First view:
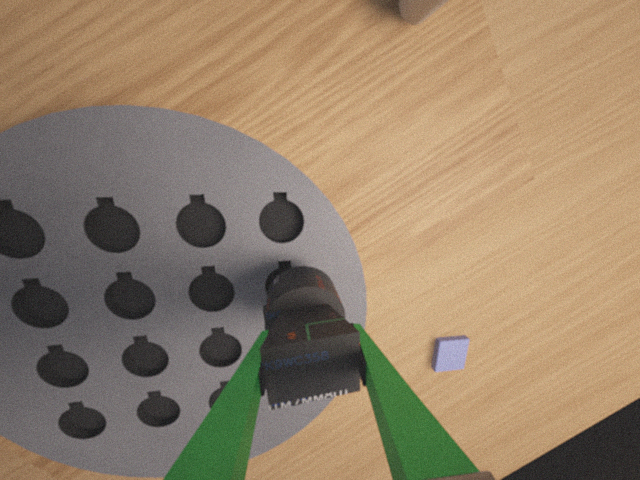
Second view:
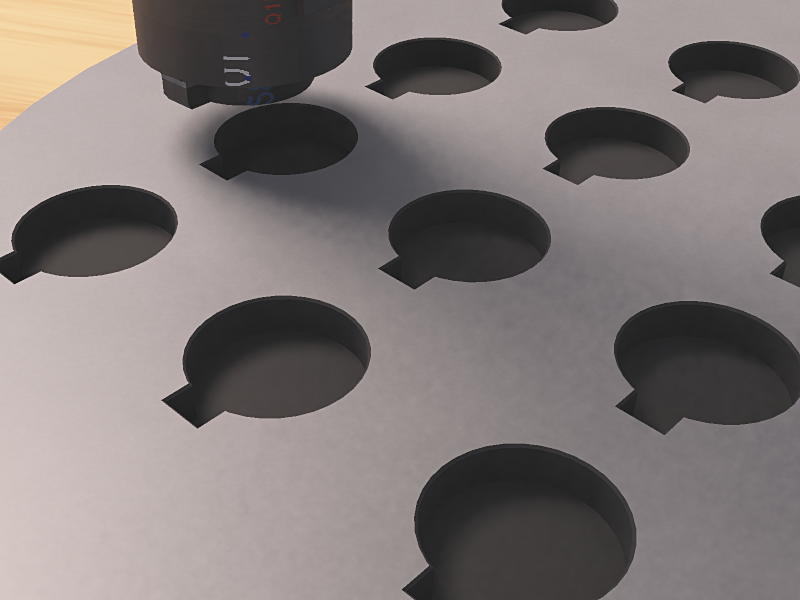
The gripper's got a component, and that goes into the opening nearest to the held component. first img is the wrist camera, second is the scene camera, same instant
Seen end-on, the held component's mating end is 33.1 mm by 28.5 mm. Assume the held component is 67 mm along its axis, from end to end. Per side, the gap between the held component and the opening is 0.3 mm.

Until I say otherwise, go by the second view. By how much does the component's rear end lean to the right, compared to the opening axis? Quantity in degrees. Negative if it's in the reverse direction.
1
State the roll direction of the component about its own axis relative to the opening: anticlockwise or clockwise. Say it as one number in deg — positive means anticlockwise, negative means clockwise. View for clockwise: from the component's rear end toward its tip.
2
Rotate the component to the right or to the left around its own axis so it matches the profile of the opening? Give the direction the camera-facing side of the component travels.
left
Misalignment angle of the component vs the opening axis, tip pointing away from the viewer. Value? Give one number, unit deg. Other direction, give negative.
-3
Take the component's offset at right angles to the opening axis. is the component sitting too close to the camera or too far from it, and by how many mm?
too far from the camera, 7.5 mm
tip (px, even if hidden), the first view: [301, 290]
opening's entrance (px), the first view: [286, 286]
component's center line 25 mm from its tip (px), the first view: [304, 312]
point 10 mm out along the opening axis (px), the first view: [286, 292]
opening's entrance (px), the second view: [286, 137]
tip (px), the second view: [247, 77]
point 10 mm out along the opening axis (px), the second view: [283, 93]
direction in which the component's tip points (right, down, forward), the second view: [-0.02, 0.82, 0.58]
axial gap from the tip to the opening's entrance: 10.3 mm
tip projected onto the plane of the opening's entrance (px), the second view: [251, 121]
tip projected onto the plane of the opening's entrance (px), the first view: [300, 284]
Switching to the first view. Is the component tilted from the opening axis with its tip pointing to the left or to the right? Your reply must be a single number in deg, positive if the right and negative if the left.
-1
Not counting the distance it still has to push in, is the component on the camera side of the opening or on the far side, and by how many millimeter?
On the camera side, 0.9 mm.
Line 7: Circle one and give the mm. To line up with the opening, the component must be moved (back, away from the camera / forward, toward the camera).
Back, away from the camera, 0.9 mm
